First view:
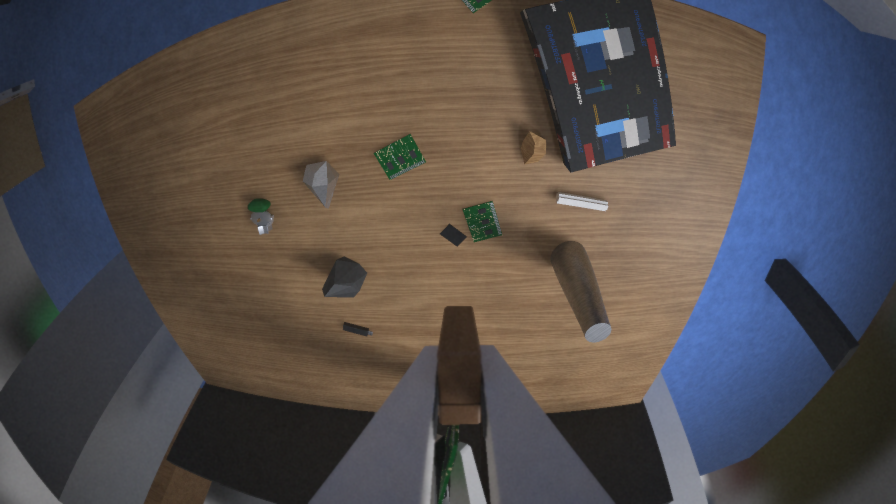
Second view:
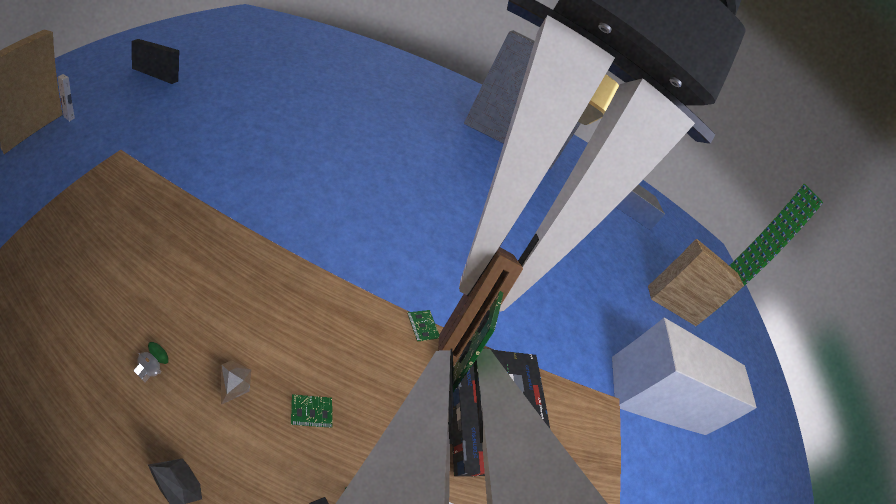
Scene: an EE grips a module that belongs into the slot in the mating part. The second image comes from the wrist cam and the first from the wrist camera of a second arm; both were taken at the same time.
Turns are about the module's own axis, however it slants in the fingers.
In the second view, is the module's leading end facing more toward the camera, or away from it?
away
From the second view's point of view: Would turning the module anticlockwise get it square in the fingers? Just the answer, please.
yes
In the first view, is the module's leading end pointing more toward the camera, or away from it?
toward
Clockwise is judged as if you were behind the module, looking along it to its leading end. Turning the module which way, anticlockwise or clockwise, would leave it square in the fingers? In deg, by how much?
anticlockwise, 29.7°
